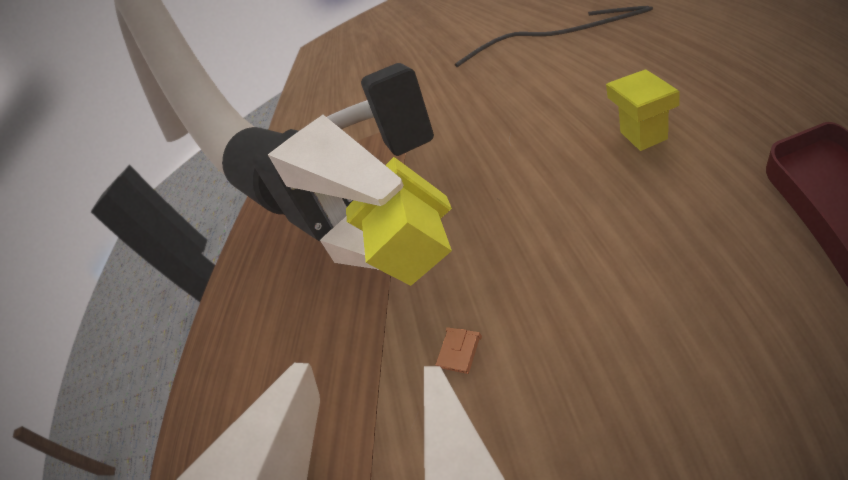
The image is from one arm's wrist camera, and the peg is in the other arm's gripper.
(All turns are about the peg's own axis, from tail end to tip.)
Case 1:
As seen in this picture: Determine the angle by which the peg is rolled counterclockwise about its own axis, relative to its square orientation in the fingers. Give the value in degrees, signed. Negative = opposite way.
30
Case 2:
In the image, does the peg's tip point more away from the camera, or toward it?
toward
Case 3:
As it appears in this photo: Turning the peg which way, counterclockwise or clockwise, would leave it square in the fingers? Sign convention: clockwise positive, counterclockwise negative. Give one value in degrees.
30
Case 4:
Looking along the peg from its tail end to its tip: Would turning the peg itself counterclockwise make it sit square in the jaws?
yes
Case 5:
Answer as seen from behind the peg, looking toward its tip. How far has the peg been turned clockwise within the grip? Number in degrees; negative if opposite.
30
